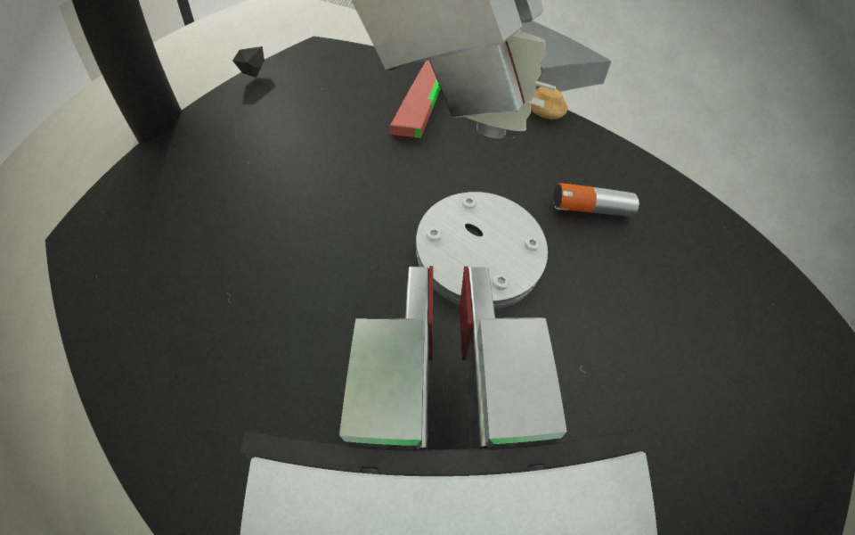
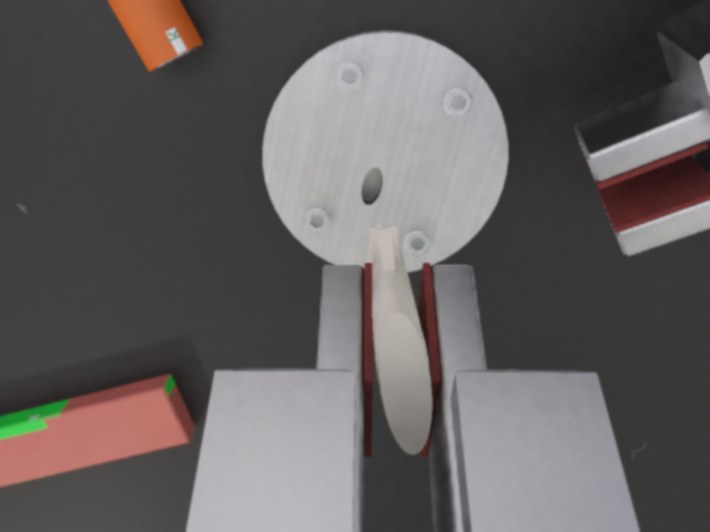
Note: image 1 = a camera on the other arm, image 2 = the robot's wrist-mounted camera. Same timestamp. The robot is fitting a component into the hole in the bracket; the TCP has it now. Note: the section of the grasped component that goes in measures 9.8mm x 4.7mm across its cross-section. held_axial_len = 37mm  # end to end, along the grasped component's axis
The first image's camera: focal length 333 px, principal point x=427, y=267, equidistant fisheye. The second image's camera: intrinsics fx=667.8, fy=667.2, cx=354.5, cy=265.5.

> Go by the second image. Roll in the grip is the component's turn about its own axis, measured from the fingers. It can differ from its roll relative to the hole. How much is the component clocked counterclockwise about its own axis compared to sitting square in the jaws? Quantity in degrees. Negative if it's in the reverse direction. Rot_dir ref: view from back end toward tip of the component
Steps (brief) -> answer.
Across its tip, its midline runs from x=373, y=276 to x=399, y=272
Square in the fingers, that would run from x=373, y=274 to x=399, y=274
So it's rolled about 7° counterclockwise
=> 7

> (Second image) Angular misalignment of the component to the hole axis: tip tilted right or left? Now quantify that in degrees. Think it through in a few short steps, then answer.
Tip at x=386, y=274
30 mm back along its center line: x=401, y=360
If it were straight, that would be at x=392, y=362
The difference has a component of 8.6 px right
At about 7.54 px/mm, that's 8.6 / 7.54 = 1.1 mm
Its back end leans asin(1.1 / 30) = 2° that way, so its tip points left
=> Left, 2°

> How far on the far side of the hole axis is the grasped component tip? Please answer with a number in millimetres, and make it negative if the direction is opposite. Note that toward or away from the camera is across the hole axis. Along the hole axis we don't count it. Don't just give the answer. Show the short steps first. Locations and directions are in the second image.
The second image: tip at x=386, y=274, hole at x=372, y=186
The first image: tip at x=490, y=133, hole at x=473, y=229
Let g be the gap along the axis, d the offset away from the second image's camera, and s the offset to the right in the second image
s ≈ 2.0 mm
In the second image it looks 15.3 mm out along the axis: 0.27 g + 0.96 d - 0.02 s = 15.3
In the first image it looks 33.1 mm out along the axis: 0.63 g + 0.14 d - 0.76 s = 33.1
Solving: g = 54.8 mm, d = 0.6 mm
=> 0.6

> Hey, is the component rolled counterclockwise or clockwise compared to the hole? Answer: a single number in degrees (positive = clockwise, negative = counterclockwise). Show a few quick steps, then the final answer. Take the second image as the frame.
Across its tip, its midline runs from x=373, y=276 to x=399, y=272
Matched to the hole, that would run from x=374, y=271 to x=398, y=277
So it's rolled about 21° counterclockwise
=> -21
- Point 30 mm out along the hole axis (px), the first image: x=483, y=182
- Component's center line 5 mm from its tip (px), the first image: x=492, y=121
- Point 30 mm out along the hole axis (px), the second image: x=373, y=225
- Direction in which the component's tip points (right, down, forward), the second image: [-0.02, -0.37, 0.93]
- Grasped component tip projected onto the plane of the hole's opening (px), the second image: x=380, y=188
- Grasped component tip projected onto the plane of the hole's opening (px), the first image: x=470, y=232
